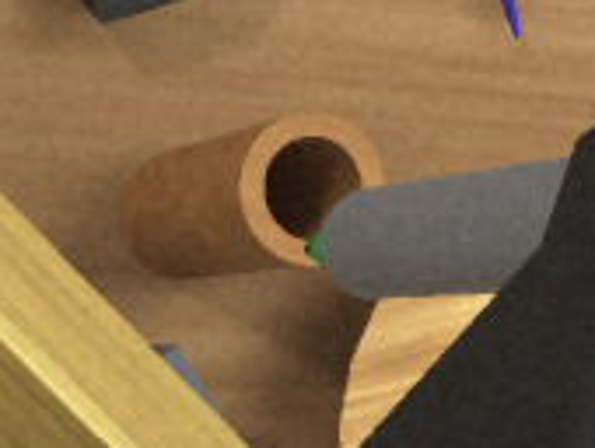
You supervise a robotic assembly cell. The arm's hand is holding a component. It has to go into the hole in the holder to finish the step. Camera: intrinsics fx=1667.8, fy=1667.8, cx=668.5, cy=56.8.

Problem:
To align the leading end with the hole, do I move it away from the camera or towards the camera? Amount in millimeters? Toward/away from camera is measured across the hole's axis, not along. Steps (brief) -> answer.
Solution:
Leading end at (308, 249), hole at (313, 188)
Gap along the axis ≈ 24.7 mm
Pushed straight in, it lands at (247, 257)
Its miss has a component of 75.5 px towards the camera
Scale that way ≈ 5.71 px/mm
Offset = 75.5 / 5.71 = 13.2 mm
=> 13.2 mm away
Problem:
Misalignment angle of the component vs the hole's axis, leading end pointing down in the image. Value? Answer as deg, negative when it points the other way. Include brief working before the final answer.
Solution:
Leading end at (308, 249)
50 mm back along its center line: (475, 233)
If it were straight, that would be at (466, 229)
The difference has a component of 5.0 px down in the image
At about 7.83 px/mm, that's 5.0 / 7.83 = 0.6 mm
Its rear end leans asin(0.6 / 50) = 1° that way, so its leading end points up in the image
=> -1
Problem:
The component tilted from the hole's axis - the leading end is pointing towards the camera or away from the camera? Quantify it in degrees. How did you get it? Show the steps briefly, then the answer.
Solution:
Leading end at (308, 249)
50 mm back along its center line: (475, 233)
If it were straight, that would be at (466, 229)
The difference has a component of 8.4 px away from the camera
At about 6.91 px/mm, that's 8.4 / 6.91 = 1.2 mm
Its rear end leans asin(1.2 / 50) = 1° that way, so its leading end points towards the camera
=> 1° towards
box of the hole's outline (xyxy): [263, 135, 362, 241]
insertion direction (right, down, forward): [-0.58, 0.14, 0.80]
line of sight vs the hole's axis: 24°
